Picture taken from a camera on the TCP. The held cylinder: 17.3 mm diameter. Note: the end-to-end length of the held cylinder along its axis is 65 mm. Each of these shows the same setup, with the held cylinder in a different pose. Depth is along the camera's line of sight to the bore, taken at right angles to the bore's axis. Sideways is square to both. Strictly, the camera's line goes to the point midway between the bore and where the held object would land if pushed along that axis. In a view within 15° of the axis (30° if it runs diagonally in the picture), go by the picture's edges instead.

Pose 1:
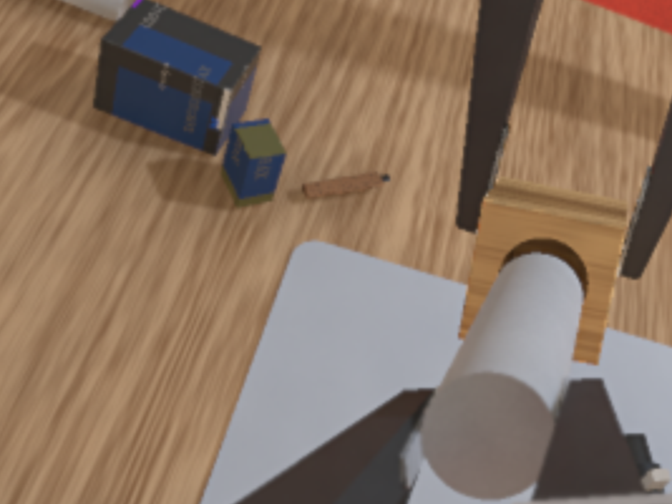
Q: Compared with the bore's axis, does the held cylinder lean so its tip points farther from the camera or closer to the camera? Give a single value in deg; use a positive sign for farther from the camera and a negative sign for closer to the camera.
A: 0.0
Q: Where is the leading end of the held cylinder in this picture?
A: (537, 297)
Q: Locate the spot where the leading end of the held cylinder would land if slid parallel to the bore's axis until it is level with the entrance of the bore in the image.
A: (542, 282)
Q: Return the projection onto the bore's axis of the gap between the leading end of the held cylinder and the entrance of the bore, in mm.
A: 11.4

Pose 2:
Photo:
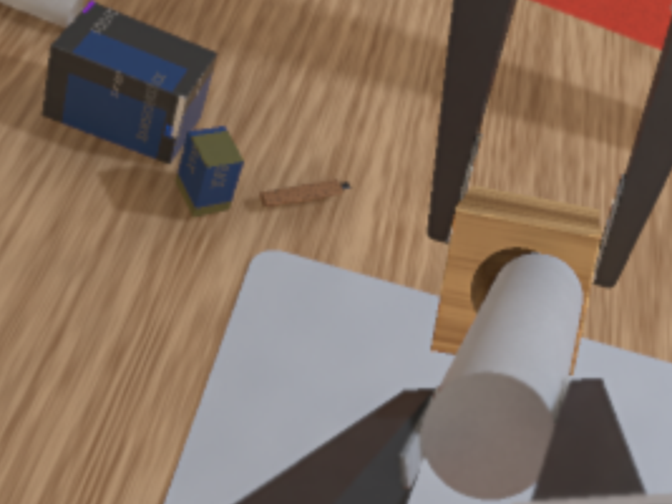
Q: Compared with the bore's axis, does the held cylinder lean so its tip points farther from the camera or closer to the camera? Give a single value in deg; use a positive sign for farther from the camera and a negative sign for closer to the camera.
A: -0.8
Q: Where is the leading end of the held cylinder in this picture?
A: (537, 297)
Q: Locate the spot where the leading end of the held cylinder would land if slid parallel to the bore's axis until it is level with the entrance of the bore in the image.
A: (539, 285)
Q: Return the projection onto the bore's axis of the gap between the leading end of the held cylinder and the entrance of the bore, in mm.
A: 9.2

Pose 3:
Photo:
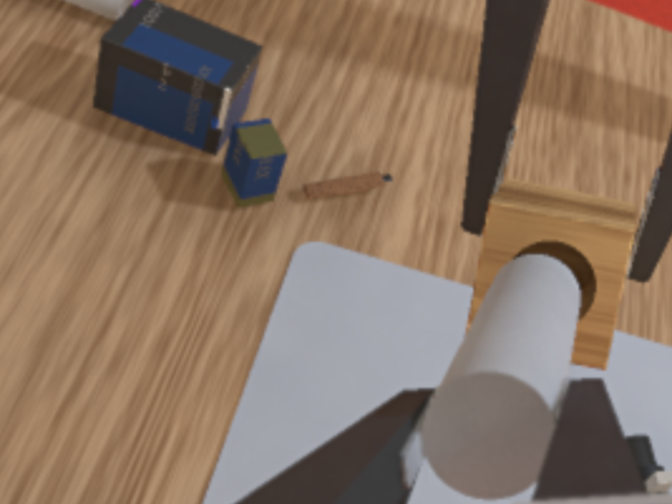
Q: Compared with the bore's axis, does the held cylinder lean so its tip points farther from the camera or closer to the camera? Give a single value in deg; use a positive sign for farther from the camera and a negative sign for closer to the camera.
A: 0.3
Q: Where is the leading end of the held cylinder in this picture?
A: (535, 298)
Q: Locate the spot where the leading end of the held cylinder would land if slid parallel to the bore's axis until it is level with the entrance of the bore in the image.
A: (539, 287)
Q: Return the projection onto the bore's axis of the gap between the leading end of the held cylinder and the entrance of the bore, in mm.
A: 8.0

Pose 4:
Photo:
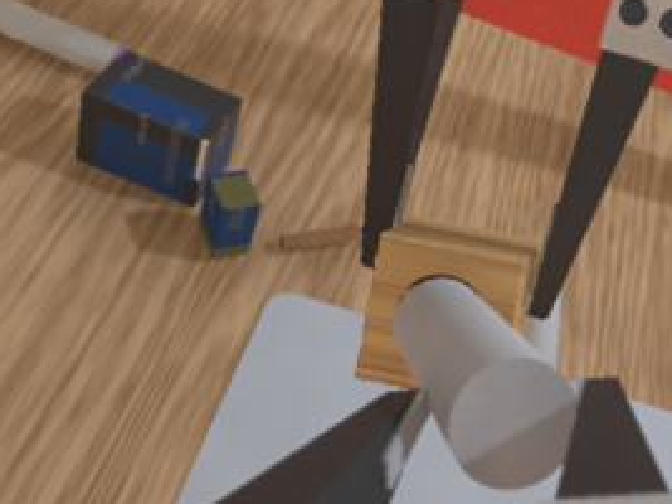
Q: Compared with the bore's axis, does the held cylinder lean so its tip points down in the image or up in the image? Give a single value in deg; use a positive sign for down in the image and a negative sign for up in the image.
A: 1.4
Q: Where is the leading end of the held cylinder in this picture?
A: (439, 324)
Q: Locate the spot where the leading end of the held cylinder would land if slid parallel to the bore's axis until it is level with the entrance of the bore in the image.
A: (450, 313)
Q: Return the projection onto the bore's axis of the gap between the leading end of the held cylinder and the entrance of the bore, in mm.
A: 9.3

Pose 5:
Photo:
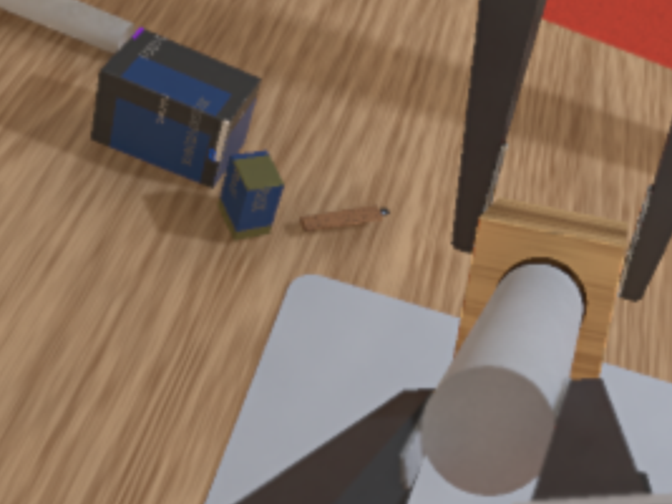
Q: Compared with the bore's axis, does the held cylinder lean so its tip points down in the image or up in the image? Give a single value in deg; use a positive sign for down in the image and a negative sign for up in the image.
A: 0.1
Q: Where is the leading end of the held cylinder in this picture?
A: (537, 308)
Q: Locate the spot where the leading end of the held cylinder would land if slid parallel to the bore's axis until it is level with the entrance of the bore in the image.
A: (539, 302)
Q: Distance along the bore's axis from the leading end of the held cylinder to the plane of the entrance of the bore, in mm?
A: Unclear when looking along the axis: probably 0 to 16 mm. A side view would help.

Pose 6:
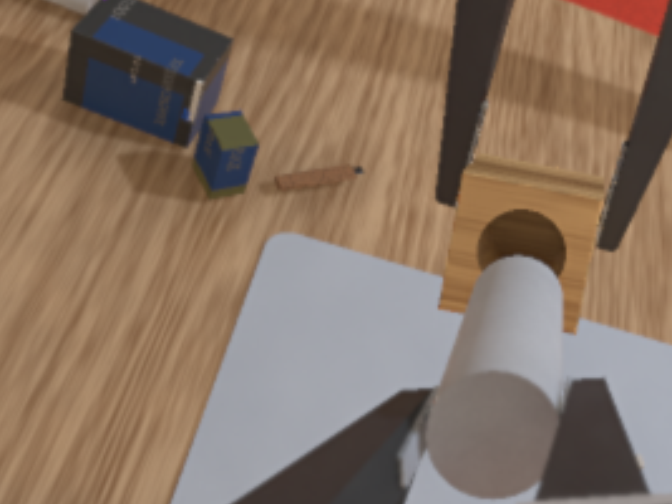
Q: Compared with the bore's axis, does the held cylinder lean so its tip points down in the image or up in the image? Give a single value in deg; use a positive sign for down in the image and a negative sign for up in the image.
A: 0.3
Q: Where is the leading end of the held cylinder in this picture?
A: (517, 300)
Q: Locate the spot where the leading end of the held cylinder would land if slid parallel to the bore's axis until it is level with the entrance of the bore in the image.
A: (524, 278)
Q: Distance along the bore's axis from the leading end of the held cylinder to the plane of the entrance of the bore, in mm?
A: Unclear when looking along the axis: probably 6 to 28 mm. A side view would help.

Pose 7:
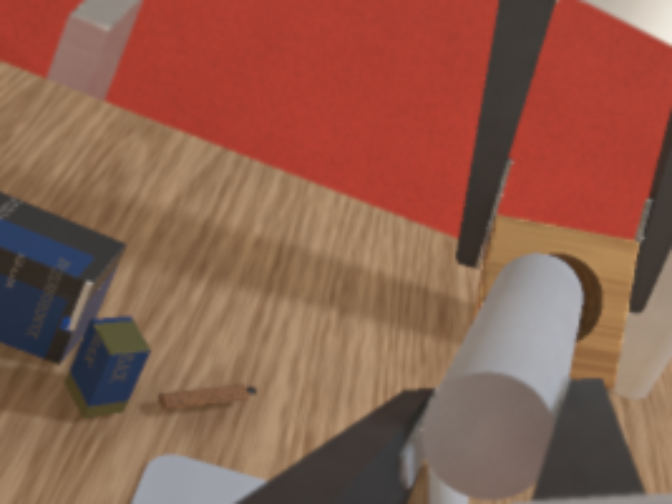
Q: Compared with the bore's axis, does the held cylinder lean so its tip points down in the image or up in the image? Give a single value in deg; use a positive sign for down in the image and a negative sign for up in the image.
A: -17.8
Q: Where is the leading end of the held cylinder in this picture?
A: (537, 297)
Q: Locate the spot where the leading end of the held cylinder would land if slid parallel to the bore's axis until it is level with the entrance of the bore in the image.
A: (534, 298)
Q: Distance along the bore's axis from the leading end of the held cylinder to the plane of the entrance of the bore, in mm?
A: Unclear when looking along the axis: probably 0 to 17 mm. A side view would help.

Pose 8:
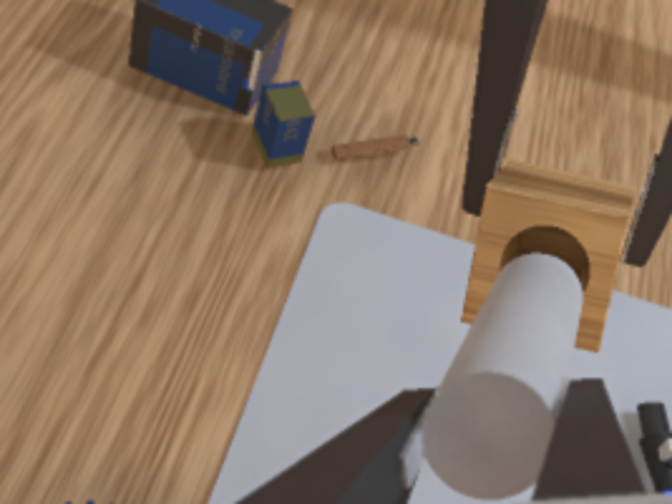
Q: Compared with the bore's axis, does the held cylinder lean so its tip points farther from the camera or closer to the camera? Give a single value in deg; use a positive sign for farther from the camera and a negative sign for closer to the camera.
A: 3.2
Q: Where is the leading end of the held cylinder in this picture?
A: (537, 297)
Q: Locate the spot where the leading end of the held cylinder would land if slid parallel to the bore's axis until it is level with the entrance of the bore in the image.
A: (545, 278)
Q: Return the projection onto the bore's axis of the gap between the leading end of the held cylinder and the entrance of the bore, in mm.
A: 12.2
